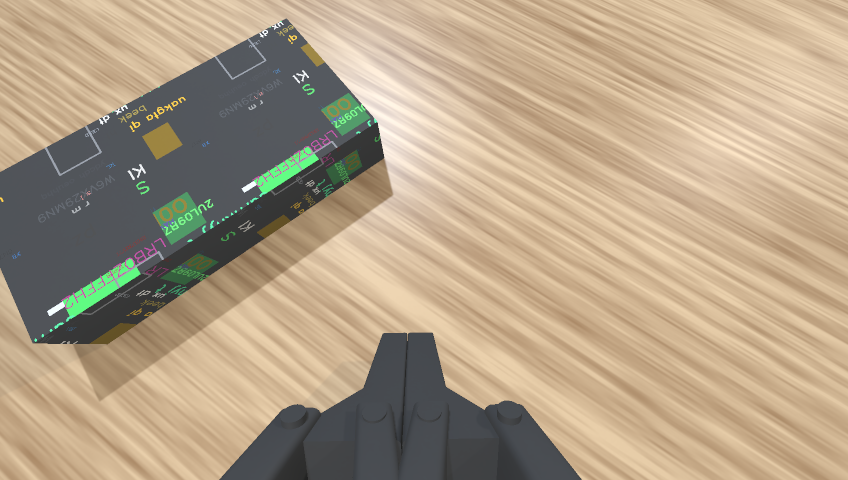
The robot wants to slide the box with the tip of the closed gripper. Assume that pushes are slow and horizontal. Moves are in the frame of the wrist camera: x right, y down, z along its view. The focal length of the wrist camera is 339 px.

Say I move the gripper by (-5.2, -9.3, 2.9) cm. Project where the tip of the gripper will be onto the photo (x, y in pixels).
(274, 81)

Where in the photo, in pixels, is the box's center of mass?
(202, 171)

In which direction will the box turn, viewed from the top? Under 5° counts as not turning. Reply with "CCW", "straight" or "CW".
CCW
